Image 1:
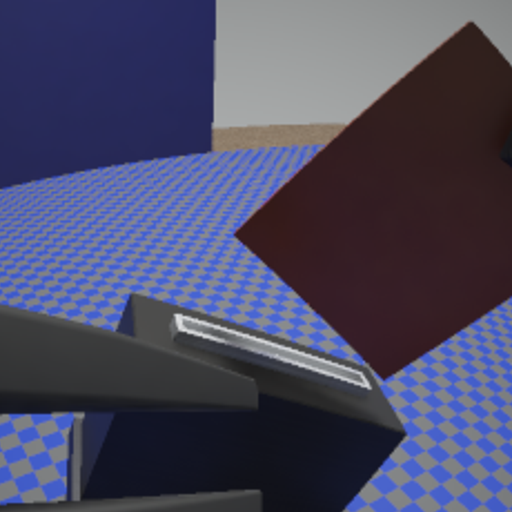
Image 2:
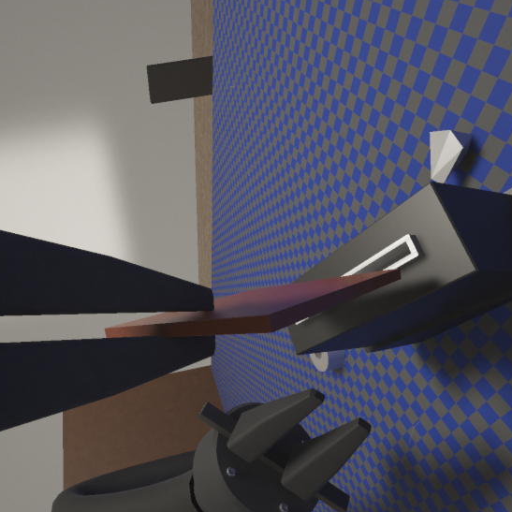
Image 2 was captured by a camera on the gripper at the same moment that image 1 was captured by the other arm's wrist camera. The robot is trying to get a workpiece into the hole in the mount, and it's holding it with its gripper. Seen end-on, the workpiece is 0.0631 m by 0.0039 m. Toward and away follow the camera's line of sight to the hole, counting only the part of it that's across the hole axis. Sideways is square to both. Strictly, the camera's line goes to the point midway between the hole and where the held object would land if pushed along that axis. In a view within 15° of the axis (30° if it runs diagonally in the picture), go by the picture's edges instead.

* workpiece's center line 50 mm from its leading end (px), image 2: (246, 306)
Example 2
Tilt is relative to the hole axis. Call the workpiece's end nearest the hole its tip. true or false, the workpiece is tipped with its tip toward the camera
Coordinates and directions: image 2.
false
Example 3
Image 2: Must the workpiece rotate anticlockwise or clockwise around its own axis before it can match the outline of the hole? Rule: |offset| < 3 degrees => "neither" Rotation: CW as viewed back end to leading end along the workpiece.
anticlockwise
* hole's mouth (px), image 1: (281, 352)
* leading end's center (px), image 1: (314, 307)
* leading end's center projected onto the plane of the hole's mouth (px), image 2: (346, 284)
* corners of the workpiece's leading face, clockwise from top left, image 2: (253, 289), (399, 267), (401, 278), (254, 297)
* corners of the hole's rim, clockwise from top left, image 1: (181, 318), (359, 374), (365, 384), (183, 328)
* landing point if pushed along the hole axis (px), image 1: (286, 354)
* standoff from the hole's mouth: 17 mm
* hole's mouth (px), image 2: (343, 286)
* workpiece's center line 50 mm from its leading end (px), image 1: (450, 201)
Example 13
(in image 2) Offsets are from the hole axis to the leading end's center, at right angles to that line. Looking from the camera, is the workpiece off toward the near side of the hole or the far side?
Near side
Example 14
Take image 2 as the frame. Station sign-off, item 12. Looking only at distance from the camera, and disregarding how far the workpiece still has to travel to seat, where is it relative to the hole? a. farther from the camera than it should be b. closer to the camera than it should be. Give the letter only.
b
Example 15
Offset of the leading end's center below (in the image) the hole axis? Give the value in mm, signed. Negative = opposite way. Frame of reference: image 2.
-1
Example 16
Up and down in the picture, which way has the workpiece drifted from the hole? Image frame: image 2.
Up
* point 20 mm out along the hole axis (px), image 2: (309, 287)
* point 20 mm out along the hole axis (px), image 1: (313, 298)
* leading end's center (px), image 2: (316, 284)
